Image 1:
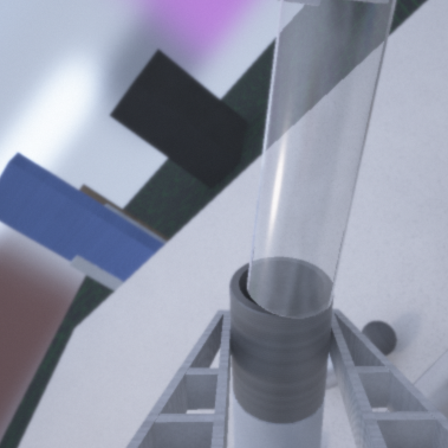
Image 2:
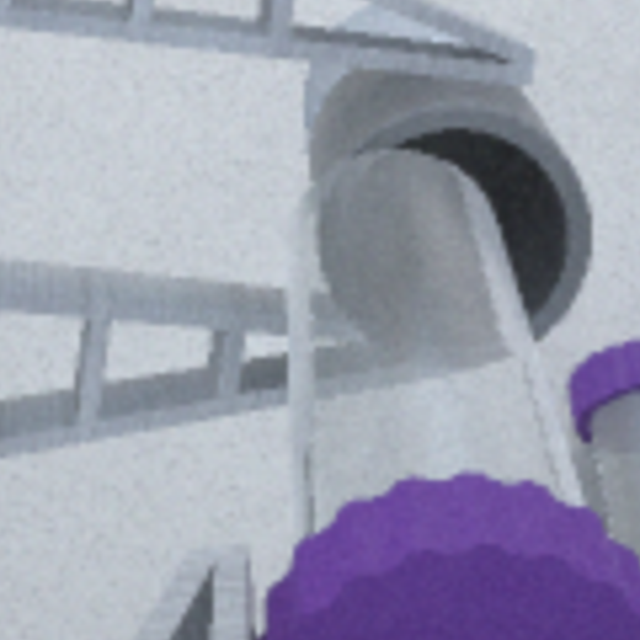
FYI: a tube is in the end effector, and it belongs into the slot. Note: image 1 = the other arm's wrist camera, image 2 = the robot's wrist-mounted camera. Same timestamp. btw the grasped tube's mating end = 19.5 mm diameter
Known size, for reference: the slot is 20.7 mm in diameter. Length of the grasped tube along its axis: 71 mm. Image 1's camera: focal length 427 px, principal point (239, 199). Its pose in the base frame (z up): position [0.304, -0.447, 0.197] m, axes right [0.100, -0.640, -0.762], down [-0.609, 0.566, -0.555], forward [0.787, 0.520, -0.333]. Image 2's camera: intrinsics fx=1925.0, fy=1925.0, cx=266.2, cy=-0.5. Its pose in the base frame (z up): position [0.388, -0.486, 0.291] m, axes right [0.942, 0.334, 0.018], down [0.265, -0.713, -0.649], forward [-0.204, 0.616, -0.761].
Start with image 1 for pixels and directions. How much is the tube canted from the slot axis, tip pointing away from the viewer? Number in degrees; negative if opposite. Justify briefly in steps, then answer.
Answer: If it were straight, the tube would be seen about 54° from end-on
It's seen about 56° from end-on
Its tail end leans 56 - 54 = 2° away from the viewer, so its tip points toward the viewer
=> -2
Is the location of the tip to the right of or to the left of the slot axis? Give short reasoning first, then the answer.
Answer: Tip at (288, 293), slot at (281, 283)
Gap along the axis ≈ 1.1 mm
Pushed straight in, it lands at (288, 297)
Its miss has a component of 7.7 px to the right
Scale that way ≈ 4.25 px/mm
Offset = 7.7 / 4.25 = 1.8 mm
=> Right
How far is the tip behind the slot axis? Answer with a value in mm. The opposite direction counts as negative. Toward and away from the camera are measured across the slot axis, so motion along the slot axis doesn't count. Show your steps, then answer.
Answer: Image 1: tip at (288, 293), slot at (281, 283)
Image 2: tip at (391, 246), slot at (455, 239)
Let g be the gap along the axis, d the offset away from image 1's camera, and s the offset to the right in image 1
s ≈ 1.8 mm
In image 1 it looks -2.3 mm out along the axis: 0.82 g + 0.57 d - 0.01 s = -2.3
In image 2 it looks -5.7 mm across the axis (right is positive): 0.83 d - 0.56 s = -5.7
Solving: g = 1.1 mm, d = -5.7 mm
=> -5.7
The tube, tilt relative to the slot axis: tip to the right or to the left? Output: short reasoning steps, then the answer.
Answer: Tip at (288, 293)
50 mm back along its center line: (326, 66)
If it were straight, that would be at (297, 66)
The difference has a component of 29.4 px to the right
At about 5.51 px/mm, that's 29.4 / 5.51 = 5.3 mm
Its tail end leans asin(5.3 / 50) = 6° that way, so its tip points to the left
=> Left
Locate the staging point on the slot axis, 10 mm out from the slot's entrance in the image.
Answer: (282, 247)
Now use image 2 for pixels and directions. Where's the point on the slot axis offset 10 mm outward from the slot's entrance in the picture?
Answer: (467, 271)
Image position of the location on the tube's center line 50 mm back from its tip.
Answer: (439, 538)
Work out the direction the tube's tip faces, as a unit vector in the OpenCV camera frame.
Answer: [0.00, -0.26, 0.97]
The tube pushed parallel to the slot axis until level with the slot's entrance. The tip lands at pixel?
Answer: (390, 243)
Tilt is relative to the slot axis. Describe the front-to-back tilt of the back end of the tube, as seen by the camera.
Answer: Leaning away from the camera
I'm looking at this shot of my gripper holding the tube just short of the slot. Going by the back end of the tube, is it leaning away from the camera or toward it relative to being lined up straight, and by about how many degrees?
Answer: Away from the camera, 6°
